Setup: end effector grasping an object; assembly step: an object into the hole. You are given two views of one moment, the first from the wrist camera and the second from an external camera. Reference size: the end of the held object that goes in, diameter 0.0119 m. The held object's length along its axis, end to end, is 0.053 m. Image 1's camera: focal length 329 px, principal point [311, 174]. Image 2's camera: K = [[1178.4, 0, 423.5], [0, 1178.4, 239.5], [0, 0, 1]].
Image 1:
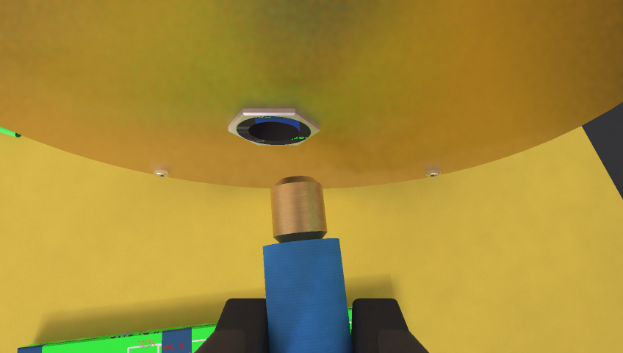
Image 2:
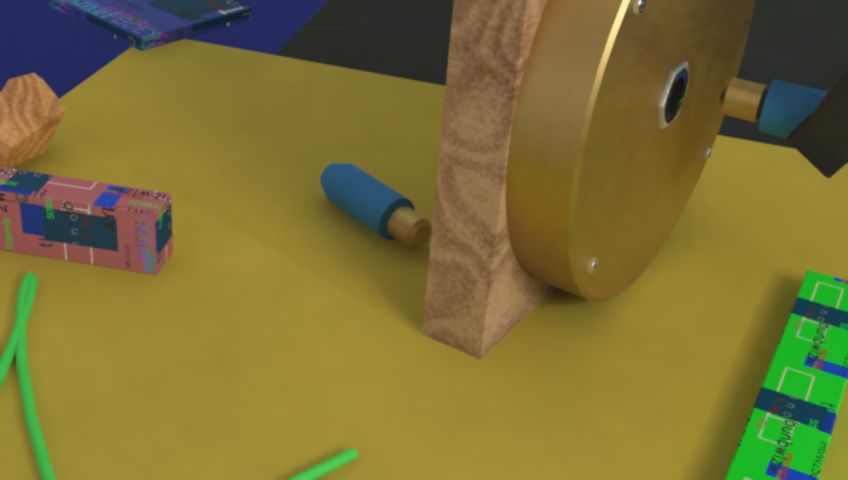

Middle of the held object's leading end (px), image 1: [295, 180]
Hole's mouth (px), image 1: [274, 132]
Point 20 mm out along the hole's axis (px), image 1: [271, 213]
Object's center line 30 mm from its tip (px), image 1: [308, 322]
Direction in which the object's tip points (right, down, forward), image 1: [-0.10, -0.96, 0.26]
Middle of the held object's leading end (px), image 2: [722, 94]
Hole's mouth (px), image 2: [676, 95]
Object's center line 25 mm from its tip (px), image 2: [802, 114]
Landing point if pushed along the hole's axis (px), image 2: [684, 83]
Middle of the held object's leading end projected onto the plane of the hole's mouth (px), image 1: [296, 127]
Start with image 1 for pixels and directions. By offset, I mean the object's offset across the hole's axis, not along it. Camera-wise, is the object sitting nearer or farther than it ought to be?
nearer
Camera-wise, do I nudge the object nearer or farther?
farther
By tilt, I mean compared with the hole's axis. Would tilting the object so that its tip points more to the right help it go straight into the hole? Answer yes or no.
yes
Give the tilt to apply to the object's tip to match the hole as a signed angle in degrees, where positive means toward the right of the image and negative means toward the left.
+5.8°
